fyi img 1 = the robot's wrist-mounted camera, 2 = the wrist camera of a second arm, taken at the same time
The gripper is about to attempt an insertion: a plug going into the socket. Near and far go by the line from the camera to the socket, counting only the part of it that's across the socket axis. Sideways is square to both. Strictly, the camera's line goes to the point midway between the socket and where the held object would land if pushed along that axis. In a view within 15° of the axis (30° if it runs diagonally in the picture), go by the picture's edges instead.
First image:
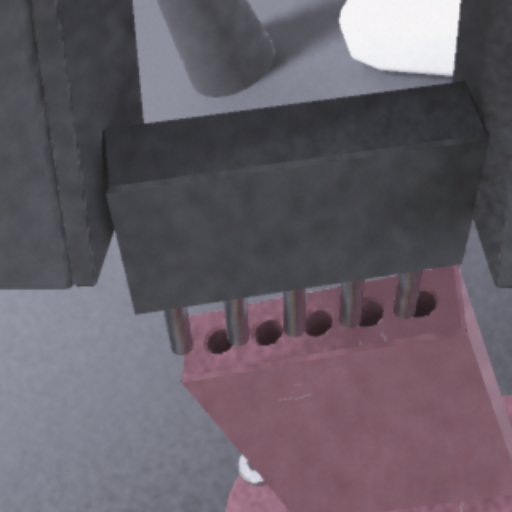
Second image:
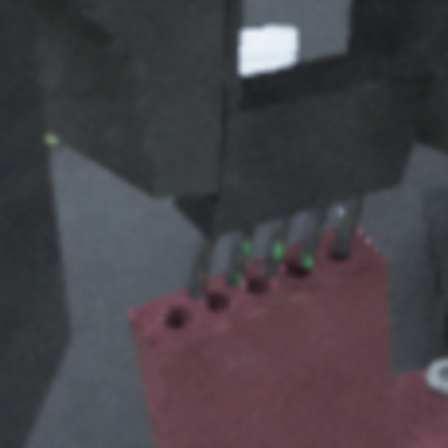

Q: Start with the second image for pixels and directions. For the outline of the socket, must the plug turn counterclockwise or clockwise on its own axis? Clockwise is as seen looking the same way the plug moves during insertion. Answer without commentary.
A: clockwise
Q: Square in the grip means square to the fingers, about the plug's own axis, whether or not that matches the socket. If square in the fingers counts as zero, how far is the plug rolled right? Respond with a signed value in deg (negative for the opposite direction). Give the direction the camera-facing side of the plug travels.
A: +11
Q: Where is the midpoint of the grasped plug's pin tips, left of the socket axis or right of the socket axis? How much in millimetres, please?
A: right, 1.4 mm
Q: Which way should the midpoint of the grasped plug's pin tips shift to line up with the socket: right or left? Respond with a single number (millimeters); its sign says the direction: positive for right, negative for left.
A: -1.4
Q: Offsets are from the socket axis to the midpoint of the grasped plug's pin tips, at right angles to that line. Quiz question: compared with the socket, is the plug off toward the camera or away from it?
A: Toward it
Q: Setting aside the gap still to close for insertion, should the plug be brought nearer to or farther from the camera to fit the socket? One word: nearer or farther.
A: farther
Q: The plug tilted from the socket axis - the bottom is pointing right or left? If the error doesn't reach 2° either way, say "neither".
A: left
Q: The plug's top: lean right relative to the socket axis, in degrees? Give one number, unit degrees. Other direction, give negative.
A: +17
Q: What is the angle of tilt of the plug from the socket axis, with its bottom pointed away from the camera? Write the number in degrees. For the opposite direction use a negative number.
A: -7
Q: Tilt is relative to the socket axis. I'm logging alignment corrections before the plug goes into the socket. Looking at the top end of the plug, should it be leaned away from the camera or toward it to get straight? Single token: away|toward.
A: toward
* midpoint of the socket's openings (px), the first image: (316, 321)
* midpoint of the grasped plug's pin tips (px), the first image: (294, 327)
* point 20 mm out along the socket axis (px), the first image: (242, 189)
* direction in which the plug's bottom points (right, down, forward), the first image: [0.00, 0.61, 0.79]
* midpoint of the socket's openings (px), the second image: (258, 283)
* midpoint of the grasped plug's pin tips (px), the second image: (269, 271)
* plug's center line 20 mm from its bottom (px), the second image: (313, 114)
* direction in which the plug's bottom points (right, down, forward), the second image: [-0.28, 0.68, 0.68]
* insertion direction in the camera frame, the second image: [0.00, 0.58, 0.81]
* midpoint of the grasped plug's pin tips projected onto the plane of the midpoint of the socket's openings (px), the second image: (273, 308)
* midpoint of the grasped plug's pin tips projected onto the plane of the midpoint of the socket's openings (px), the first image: (313, 360)
